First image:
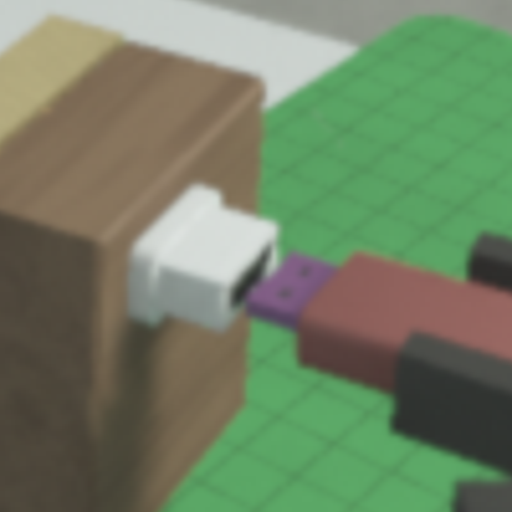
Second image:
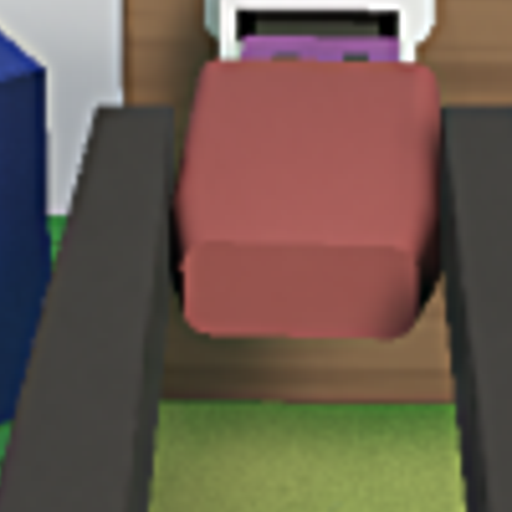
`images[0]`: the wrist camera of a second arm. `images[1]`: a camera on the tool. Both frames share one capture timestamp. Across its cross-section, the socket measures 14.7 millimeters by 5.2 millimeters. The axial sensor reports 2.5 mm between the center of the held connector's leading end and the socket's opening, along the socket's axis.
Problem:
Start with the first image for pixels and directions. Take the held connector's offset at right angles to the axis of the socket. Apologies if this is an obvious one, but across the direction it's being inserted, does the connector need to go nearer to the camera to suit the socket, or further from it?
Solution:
nearer
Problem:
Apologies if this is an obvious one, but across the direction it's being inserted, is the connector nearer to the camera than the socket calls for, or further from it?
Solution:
further
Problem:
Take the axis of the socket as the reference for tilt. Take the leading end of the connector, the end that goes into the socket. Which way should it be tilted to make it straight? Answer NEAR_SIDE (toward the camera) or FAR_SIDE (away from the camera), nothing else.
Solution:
NEAR_SIDE
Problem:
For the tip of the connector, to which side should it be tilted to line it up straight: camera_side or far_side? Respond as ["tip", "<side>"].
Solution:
["tip", "camera_side"]
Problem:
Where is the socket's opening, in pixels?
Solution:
(250, 277)
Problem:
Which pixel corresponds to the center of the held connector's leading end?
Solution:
(267, 288)
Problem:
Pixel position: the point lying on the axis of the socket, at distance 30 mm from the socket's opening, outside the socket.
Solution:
(455, 341)
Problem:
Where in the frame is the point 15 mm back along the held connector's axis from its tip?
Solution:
(366, 318)
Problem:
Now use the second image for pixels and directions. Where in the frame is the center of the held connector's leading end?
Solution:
(323, 59)
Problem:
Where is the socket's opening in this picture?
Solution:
(318, 34)
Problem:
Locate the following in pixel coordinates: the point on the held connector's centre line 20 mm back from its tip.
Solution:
(311, 169)
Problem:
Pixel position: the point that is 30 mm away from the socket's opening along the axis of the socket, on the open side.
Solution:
(315, 214)
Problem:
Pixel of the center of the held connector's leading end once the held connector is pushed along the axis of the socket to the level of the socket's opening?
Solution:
(323, 46)
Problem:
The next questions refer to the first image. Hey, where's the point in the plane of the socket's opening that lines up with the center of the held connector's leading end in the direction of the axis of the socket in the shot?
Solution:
(251, 282)
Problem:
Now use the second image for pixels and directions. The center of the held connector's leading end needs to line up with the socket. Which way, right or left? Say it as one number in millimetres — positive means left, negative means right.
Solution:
0
